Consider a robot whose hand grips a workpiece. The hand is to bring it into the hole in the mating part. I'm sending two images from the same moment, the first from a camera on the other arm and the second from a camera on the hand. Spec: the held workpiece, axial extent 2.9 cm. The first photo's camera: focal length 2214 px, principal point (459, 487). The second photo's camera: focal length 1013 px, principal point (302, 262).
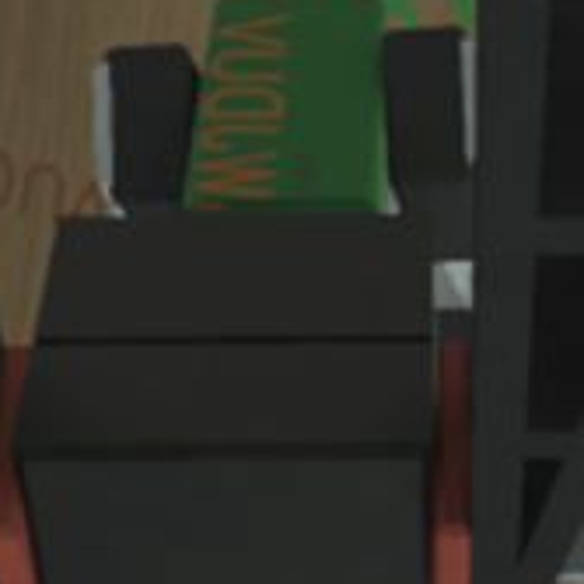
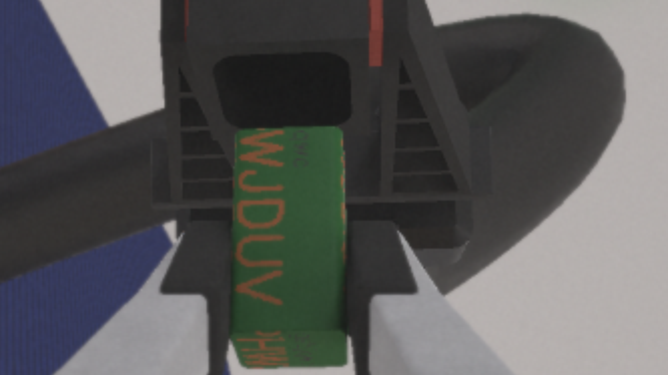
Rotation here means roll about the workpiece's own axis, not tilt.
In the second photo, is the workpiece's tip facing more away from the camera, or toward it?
away

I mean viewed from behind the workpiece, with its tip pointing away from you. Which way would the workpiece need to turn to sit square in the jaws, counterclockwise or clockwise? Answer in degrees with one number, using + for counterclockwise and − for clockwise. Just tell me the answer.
-3.8

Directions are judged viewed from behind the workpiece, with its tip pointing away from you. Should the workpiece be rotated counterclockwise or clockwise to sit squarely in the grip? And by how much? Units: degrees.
clockwise, 3.8°

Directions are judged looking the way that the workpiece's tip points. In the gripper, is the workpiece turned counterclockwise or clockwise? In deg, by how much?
counterclockwise, 3.8°
